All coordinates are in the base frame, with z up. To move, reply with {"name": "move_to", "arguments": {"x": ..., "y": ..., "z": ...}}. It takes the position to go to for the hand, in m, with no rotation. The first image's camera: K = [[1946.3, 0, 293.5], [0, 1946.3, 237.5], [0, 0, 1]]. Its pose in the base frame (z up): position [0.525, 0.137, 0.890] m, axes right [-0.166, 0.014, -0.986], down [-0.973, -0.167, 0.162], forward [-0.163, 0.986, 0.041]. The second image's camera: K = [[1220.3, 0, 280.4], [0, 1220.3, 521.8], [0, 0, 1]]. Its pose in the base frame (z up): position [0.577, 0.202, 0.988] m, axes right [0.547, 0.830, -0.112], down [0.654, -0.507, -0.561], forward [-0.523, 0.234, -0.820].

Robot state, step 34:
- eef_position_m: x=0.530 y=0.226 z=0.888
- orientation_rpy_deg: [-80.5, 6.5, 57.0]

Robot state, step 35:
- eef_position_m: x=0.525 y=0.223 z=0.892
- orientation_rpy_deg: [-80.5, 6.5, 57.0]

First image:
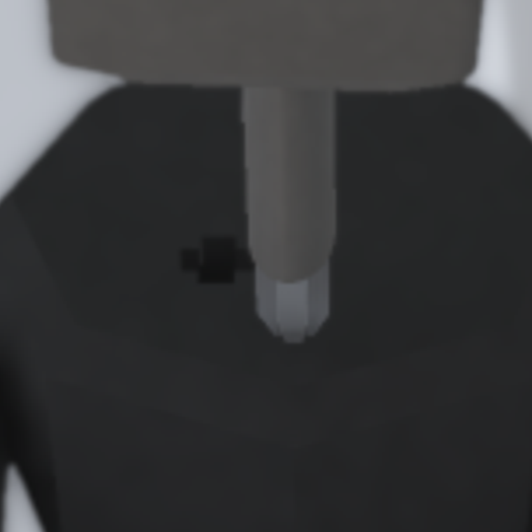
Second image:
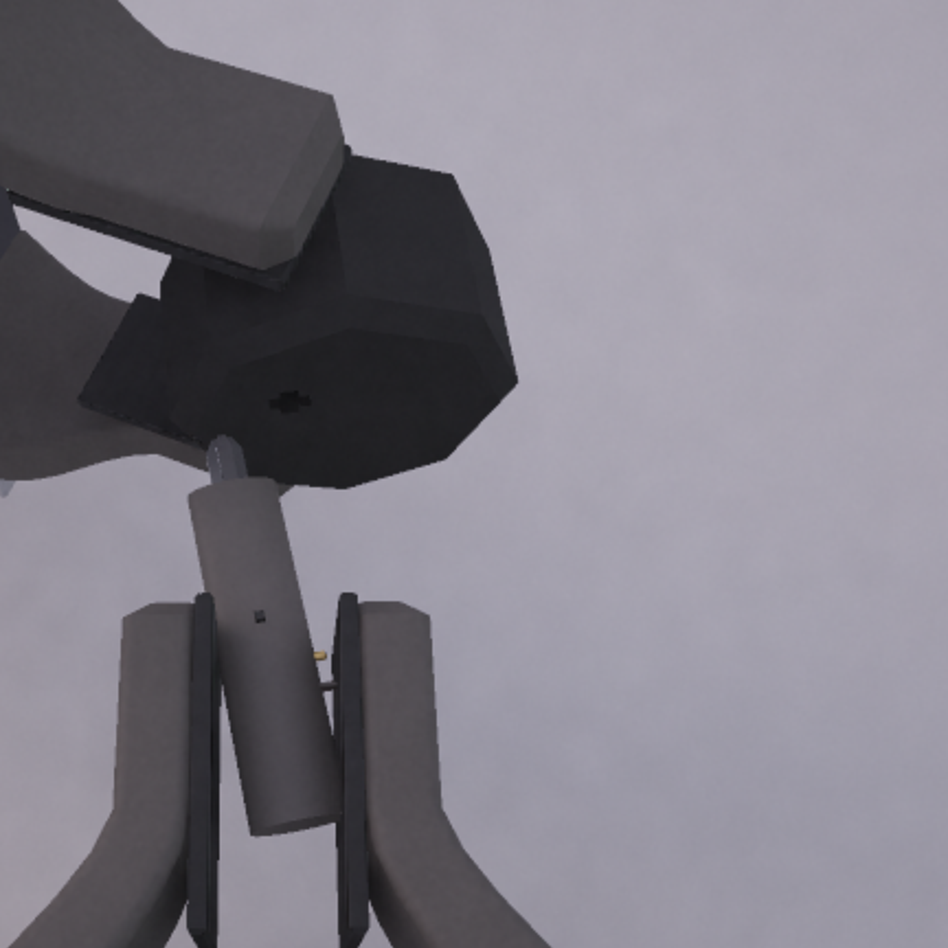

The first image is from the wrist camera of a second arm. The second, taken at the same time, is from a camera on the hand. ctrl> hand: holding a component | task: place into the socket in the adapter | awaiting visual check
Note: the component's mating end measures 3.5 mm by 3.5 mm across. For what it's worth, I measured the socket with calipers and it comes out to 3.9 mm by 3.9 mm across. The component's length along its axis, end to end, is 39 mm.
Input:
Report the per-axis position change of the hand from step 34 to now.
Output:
x=-0.005 y=-0.003 z=0.004
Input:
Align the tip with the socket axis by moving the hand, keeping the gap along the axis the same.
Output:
{"name": "move_to", "arguments": {"x": 0.529, "y": 0.229, "z": 0.896}}
